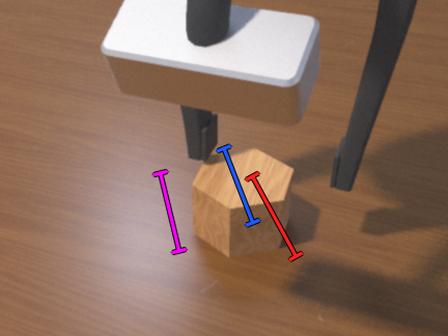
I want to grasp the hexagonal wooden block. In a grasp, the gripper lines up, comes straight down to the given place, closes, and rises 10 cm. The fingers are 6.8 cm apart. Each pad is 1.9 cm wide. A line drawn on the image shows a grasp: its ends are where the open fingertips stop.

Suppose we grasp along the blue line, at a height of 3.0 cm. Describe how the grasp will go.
It's held firmly, and lifts cleanly.
